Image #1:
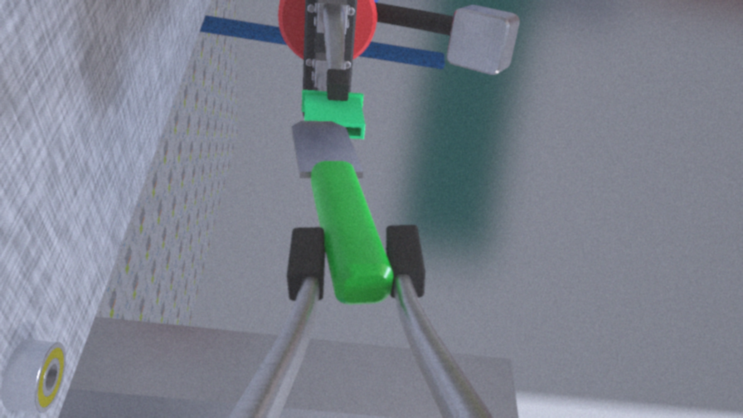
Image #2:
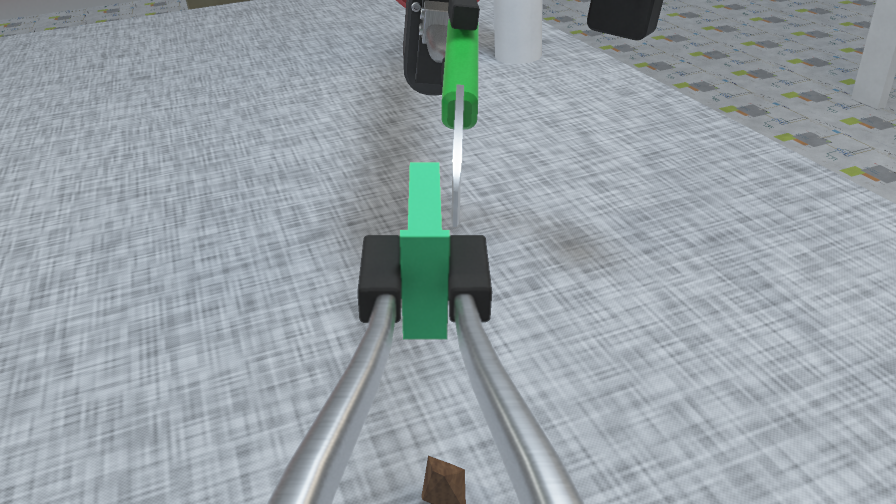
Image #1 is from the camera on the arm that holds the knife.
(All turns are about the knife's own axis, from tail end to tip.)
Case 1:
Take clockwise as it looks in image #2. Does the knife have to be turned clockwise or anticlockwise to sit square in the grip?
Clockwise
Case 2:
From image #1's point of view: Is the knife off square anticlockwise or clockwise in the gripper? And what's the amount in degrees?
5.4° clockwise
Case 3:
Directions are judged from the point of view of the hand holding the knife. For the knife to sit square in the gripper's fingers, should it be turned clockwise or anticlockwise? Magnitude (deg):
5.4° anticlockwise
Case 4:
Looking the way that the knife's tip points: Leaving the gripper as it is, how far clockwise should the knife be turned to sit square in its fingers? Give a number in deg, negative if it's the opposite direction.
-5.4
